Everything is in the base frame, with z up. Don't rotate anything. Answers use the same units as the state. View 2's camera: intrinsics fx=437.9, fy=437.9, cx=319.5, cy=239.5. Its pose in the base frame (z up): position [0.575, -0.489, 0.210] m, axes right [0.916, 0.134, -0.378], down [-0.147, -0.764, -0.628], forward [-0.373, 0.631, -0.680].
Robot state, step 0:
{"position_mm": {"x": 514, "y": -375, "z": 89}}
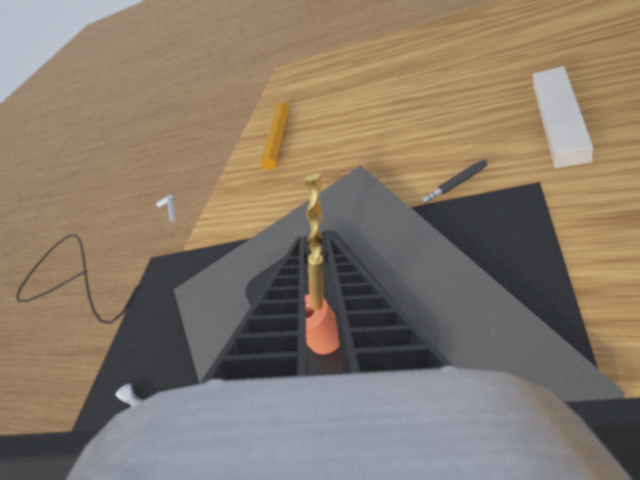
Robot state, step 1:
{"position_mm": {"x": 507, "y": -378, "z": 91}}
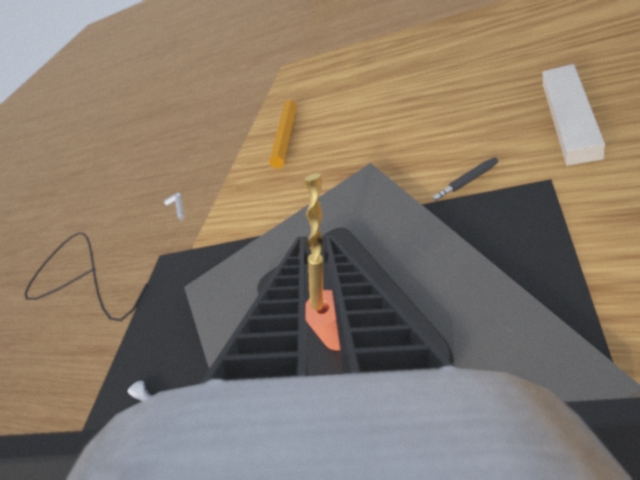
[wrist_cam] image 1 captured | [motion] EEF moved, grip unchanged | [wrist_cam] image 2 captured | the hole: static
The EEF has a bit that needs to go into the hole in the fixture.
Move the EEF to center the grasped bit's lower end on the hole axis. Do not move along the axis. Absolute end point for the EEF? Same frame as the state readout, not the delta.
{"x": 507, "y": -376, "z": 91}
